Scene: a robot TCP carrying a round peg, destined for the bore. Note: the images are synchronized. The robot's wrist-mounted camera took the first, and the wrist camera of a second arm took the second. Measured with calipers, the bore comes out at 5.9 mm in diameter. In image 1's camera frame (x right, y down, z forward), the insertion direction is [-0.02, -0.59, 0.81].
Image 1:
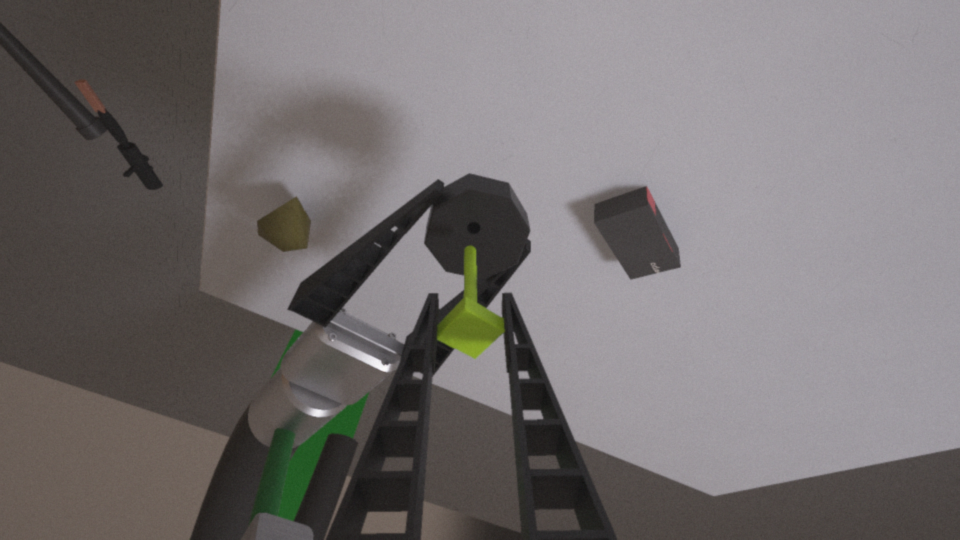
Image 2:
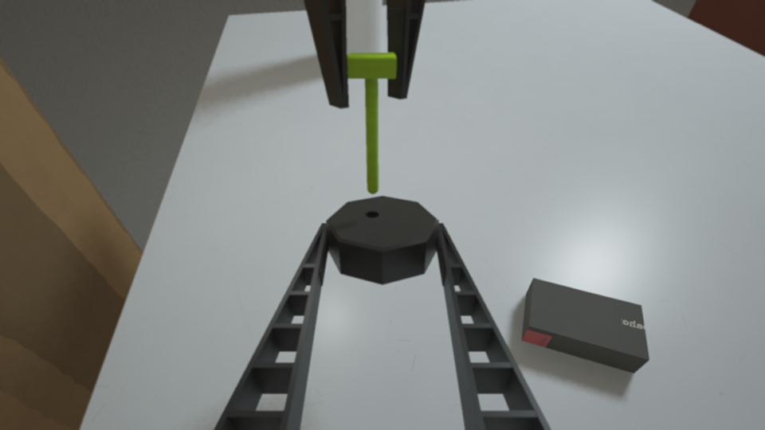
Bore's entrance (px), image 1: (473,228)
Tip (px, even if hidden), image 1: (470,248)
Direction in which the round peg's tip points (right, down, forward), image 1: [-0.02, -0.59, 0.81]
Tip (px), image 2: (372,193)
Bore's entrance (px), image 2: (372,214)
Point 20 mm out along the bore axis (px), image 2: (371,169)
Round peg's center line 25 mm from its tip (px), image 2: (372,131)
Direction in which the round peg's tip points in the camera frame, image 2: [0.00, 0.88, 0.47]
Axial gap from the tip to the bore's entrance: 11.1 mm
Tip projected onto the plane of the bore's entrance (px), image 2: (373,218)
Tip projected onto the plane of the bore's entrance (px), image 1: (470,233)

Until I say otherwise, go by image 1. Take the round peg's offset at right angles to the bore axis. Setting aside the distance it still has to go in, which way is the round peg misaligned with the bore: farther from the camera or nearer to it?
Farther

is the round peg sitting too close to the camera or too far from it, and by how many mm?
too far from the camera, 2.9 mm

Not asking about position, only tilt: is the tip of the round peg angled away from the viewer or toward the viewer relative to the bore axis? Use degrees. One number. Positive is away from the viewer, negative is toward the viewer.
0

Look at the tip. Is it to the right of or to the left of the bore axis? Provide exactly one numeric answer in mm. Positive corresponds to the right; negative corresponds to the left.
-1.6
